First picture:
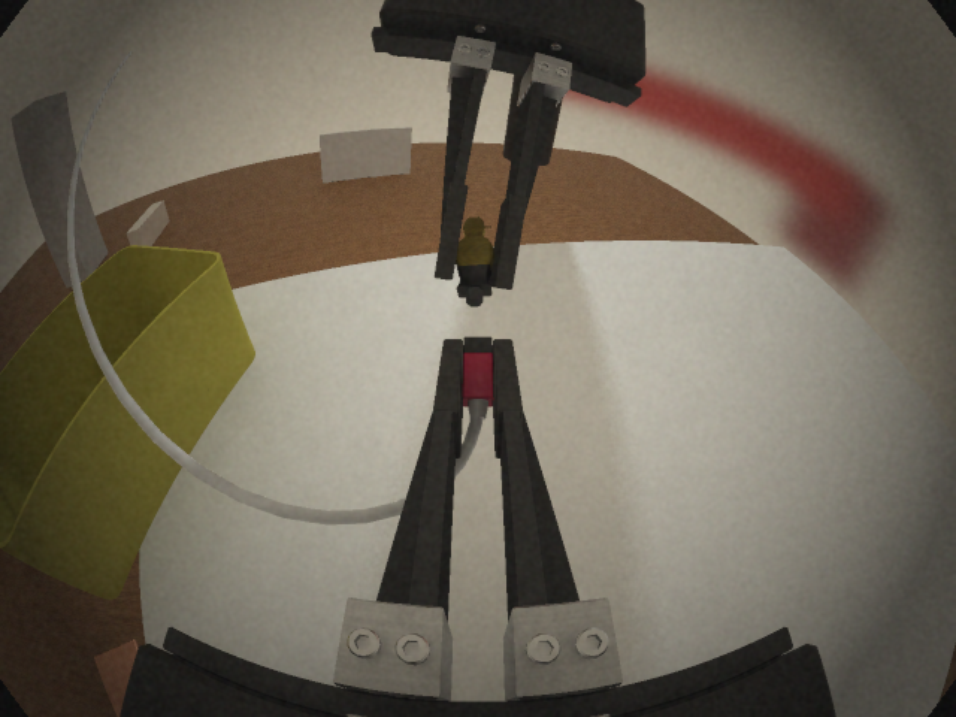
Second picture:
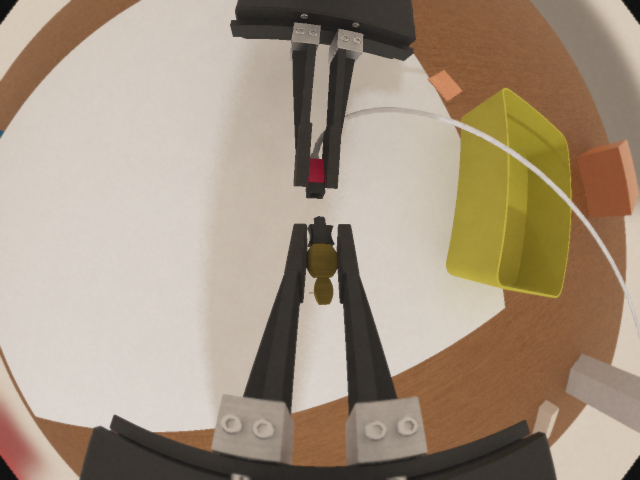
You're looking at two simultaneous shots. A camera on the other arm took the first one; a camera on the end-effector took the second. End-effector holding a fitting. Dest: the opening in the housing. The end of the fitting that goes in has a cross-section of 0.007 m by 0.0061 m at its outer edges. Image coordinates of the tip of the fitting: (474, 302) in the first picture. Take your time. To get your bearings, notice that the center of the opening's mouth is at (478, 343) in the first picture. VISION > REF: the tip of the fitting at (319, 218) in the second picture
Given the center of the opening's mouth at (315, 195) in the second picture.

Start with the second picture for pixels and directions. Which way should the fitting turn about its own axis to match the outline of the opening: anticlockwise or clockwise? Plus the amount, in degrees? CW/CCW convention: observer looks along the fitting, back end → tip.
Can't tell exactly from this view: probably between 0° and 35° anticlockwise. I'd look again from closer, or from another side.
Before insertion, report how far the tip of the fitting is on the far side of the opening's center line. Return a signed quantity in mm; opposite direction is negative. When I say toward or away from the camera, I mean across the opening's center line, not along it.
-3.7
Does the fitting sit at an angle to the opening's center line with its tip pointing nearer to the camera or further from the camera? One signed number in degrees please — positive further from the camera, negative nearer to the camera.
4
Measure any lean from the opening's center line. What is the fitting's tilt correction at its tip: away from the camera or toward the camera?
The tip needs 4° toward the camera.
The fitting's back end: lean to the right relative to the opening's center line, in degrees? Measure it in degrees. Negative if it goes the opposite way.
1
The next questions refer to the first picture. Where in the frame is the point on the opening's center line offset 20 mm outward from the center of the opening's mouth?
(478, 301)
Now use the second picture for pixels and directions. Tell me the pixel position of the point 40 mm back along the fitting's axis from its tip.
(323, 289)
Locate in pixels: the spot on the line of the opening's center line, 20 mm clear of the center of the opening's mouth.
(316, 226)
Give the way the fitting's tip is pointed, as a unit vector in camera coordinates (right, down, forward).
[-0.05, -0.95, 0.32]
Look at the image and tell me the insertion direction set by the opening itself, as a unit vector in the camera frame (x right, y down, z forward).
[-0.03, -0.97, 0.26]
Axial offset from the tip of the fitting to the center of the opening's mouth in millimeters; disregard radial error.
16.4 mm
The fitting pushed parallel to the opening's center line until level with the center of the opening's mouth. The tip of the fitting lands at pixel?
(318, 192)
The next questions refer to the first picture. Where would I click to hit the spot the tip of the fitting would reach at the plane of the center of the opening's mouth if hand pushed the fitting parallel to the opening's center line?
(474, 338)
